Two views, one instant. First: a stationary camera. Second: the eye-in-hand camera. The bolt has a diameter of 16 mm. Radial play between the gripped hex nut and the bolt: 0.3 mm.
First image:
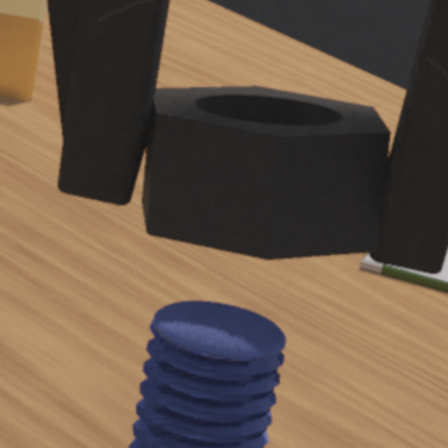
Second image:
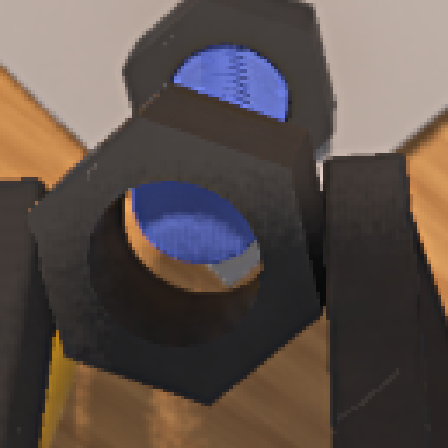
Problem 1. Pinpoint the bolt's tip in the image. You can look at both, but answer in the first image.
[220, 325]

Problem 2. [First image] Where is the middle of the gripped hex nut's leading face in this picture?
[256, 228]

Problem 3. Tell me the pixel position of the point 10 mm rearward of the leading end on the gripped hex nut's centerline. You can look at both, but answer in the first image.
[265, 141]

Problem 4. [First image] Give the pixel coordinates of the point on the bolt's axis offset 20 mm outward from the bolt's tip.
[251, 158]

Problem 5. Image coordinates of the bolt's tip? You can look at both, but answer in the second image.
[200, 203]

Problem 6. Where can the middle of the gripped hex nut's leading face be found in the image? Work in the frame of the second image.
[203, 217]

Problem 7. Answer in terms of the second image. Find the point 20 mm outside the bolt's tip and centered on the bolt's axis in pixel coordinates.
[177, 285]

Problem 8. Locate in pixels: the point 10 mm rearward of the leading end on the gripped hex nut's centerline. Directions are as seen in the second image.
[182, 251]

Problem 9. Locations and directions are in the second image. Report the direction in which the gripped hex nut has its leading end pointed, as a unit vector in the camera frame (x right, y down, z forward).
[0.06, -0.23, 0.97]

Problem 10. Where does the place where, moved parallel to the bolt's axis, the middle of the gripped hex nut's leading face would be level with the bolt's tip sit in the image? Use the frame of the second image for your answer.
[214, 175]

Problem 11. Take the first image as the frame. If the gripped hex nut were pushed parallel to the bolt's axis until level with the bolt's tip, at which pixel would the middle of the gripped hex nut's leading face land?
[239, 318]

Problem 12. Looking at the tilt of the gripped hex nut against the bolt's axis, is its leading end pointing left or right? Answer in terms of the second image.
right

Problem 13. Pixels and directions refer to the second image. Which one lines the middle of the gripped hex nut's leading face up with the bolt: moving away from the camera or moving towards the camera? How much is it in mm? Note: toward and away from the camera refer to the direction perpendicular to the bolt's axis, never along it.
away, 3.6 mm

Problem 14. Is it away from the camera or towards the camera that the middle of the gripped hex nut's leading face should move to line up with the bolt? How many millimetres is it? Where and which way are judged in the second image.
away, 3.6 mm

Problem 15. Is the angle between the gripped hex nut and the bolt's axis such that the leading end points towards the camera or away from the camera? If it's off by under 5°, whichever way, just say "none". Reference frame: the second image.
none

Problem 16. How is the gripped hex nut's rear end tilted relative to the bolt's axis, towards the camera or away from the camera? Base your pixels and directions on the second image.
towards

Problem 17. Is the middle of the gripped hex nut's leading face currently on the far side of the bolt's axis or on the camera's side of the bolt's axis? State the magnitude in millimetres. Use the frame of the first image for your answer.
far side, 3.1 mm
